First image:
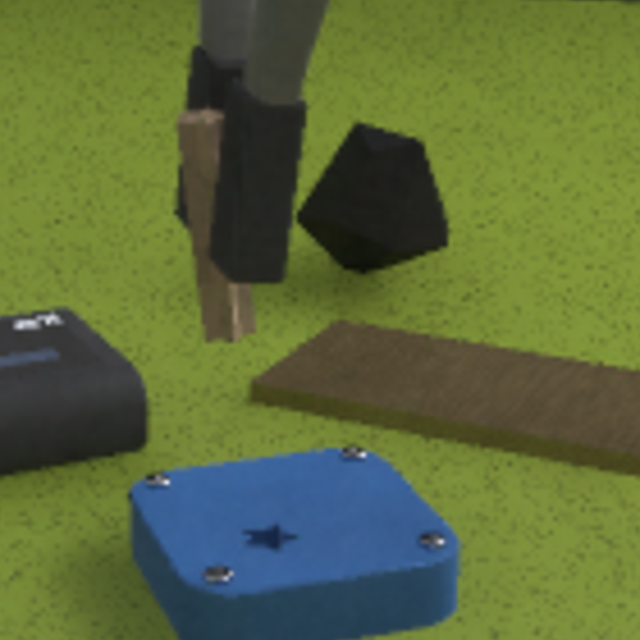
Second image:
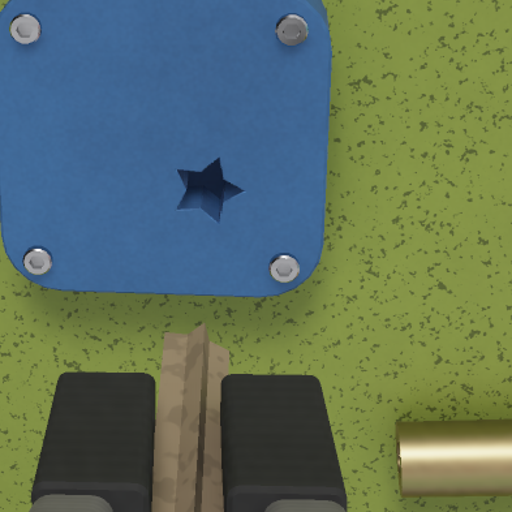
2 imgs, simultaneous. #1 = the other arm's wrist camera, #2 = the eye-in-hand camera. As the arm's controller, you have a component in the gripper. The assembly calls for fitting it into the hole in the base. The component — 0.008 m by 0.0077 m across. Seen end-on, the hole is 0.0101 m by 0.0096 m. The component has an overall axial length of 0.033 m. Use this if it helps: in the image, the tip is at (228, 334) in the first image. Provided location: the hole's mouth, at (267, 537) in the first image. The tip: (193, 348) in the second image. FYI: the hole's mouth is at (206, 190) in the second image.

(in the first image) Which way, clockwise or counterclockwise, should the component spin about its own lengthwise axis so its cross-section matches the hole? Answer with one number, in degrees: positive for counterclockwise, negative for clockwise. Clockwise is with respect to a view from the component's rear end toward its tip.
0
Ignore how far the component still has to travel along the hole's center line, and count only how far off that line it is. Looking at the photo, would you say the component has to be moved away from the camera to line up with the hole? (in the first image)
Yes
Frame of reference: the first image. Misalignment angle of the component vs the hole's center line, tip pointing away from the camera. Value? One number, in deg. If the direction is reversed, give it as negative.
3
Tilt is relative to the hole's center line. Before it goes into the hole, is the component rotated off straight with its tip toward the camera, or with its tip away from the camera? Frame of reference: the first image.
It's rotated with its tip away from the camera.
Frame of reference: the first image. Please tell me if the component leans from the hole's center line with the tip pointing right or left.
right
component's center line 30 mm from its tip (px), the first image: (203, 136)
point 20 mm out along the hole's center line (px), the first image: (266, 421)
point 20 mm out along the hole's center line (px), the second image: (199, 251)
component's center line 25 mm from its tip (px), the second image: (184, 491)
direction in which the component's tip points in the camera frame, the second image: [0.11, -0.49, 0.86]
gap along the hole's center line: 35 mm
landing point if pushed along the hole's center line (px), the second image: (207, 228)
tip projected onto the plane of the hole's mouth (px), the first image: (233, 542)
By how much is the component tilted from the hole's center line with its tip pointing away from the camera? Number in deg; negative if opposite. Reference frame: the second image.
-6
